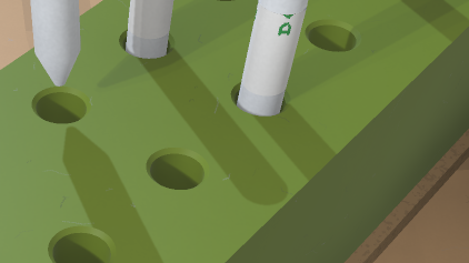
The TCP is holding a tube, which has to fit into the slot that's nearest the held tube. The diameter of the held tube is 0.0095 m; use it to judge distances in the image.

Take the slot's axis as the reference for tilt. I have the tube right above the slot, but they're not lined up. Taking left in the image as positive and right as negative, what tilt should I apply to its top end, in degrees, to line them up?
-5°

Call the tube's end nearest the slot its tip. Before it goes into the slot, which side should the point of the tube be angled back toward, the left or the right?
It should be angled back toward the left.

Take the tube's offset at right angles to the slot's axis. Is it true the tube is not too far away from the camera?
Yes
